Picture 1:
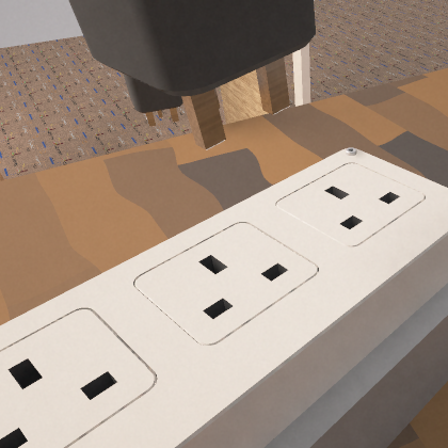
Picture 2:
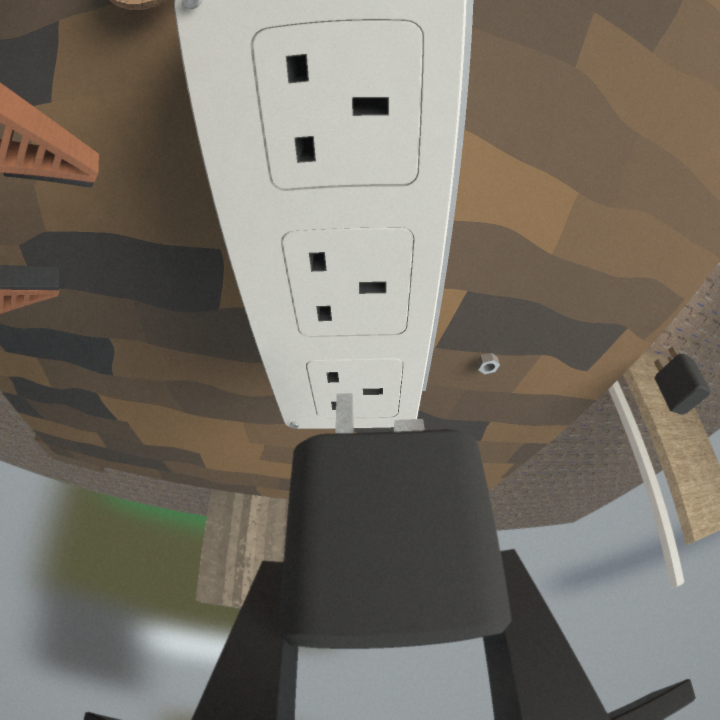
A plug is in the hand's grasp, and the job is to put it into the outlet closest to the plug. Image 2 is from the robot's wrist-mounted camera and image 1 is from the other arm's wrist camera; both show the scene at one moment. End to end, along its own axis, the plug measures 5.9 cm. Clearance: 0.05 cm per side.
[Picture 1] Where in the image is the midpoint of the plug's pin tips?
(222, 115)

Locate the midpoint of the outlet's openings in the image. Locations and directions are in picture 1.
(227, 275)

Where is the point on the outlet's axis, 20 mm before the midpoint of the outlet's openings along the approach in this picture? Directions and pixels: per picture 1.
(216, 221)

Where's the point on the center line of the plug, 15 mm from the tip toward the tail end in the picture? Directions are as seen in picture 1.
(208, 55)

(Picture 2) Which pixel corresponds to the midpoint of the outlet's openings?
(349, 288)

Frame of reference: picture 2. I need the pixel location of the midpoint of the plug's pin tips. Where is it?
(381, 423)

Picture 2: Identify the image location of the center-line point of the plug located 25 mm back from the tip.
(386, 506)

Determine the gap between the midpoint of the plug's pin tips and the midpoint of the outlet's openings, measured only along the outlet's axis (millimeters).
43.0

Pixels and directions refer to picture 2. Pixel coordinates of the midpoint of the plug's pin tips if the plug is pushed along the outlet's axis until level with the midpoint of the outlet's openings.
(376, 317)

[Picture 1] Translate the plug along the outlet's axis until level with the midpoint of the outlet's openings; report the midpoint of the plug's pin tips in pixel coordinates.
(243, 243)

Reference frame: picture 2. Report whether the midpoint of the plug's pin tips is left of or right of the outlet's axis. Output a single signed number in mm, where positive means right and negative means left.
+8.7

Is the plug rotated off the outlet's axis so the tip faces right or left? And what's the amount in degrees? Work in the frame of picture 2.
1° left

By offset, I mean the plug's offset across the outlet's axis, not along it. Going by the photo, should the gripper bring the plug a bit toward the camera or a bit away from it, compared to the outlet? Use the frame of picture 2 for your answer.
A bit toward the camera, 13.5 mm.

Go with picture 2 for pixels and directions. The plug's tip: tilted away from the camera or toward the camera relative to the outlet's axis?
away

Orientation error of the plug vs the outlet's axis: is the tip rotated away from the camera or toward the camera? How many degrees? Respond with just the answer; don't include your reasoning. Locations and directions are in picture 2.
5° away
